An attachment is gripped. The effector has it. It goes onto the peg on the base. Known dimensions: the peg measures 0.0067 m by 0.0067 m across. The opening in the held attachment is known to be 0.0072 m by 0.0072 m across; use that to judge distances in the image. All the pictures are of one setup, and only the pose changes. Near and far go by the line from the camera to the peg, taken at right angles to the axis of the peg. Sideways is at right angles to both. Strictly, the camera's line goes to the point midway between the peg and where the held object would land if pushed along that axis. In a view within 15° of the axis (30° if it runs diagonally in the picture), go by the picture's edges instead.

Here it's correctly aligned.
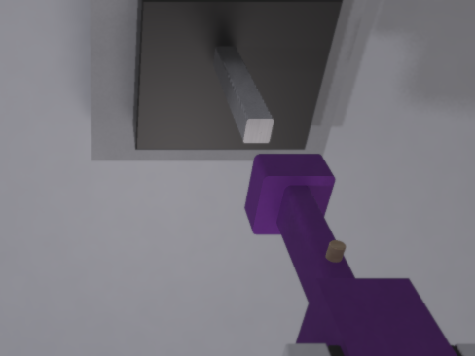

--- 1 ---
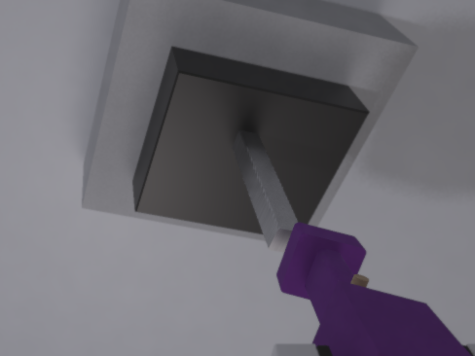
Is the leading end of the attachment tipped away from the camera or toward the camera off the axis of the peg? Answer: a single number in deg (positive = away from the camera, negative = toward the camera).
22

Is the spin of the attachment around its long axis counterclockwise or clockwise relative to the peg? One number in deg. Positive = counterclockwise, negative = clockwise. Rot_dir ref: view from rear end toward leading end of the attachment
2

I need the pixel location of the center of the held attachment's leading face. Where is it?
[315, 257]

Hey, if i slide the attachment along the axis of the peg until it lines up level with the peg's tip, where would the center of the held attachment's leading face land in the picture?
[307, 239]

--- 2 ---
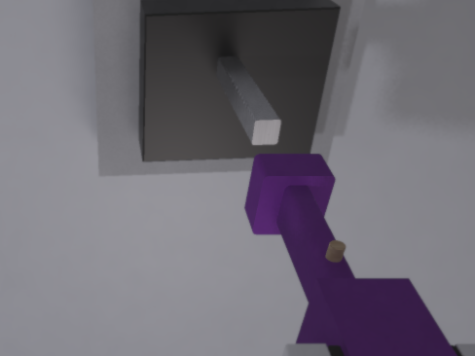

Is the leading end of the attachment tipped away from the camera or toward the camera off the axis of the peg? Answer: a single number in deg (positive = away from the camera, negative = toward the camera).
-2

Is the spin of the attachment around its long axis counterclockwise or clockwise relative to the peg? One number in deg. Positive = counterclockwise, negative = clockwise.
-2

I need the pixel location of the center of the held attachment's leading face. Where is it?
[281, 182]

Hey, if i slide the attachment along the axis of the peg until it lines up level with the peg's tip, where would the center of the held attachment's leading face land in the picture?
[253, 132]

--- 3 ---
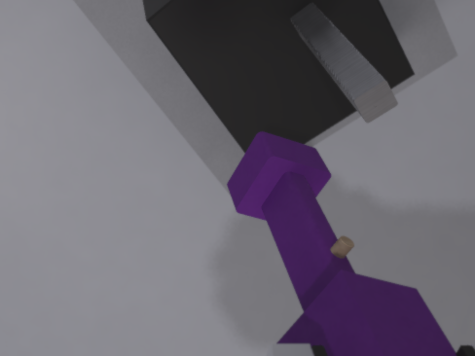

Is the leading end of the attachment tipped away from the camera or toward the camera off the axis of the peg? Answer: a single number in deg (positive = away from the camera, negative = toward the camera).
-5

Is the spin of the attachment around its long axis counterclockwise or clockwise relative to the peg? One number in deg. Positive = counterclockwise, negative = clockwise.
31

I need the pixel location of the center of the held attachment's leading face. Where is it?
[270, 167]

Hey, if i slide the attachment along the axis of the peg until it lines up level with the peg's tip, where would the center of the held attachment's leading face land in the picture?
[269, 164]

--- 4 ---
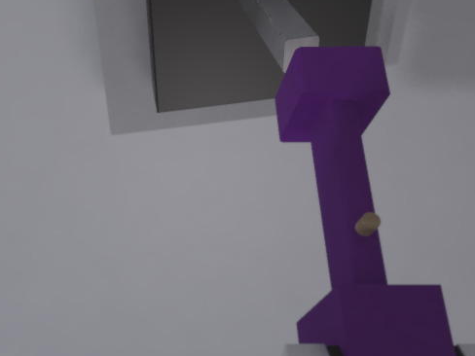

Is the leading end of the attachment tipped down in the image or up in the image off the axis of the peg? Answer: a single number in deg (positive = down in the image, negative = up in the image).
-29

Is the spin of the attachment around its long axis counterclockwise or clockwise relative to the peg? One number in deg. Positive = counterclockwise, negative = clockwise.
-6

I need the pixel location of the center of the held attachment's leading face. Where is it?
[324, 74]

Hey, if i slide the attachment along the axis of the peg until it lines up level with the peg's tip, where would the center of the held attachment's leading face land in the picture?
[302, 45]

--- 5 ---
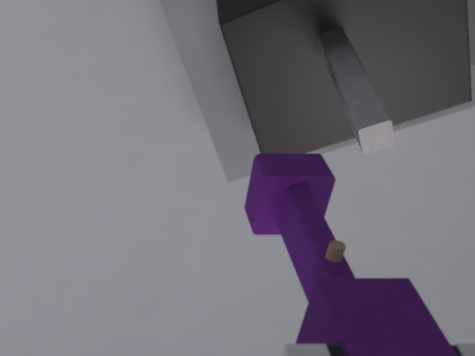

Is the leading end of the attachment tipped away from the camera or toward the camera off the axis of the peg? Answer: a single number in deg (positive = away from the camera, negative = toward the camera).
0

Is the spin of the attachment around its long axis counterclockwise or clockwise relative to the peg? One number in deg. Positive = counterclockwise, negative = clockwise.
-25

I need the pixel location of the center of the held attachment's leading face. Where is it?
[281, 182]

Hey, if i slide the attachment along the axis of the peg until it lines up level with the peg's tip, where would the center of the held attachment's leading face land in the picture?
[278, 165]

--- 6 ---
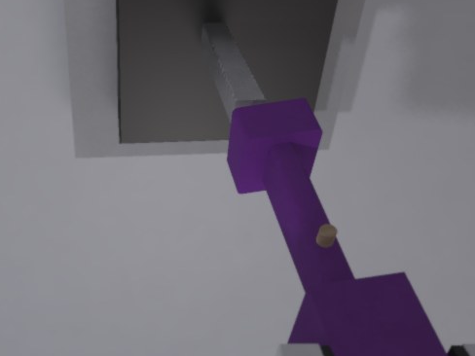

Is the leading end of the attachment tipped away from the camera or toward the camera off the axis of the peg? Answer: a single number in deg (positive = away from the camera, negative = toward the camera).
-15

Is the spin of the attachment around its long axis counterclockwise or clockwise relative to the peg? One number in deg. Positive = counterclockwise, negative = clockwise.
4

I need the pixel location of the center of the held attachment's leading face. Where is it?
[264, 131]

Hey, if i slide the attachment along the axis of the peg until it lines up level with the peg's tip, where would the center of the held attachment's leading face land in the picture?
[254, 109]

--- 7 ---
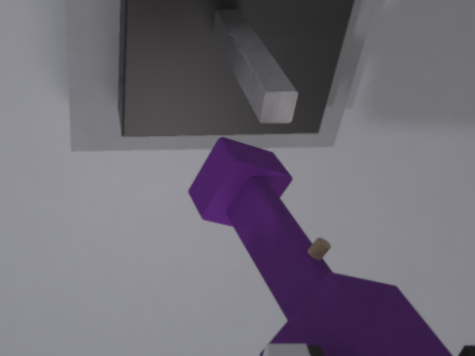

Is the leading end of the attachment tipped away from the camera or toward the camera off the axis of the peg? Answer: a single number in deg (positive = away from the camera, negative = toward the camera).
-7

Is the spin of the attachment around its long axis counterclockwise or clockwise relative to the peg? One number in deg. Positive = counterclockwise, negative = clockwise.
-22

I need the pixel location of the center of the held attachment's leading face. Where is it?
[230, 172]

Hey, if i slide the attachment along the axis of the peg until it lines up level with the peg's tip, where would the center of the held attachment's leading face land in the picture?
[228, 169]
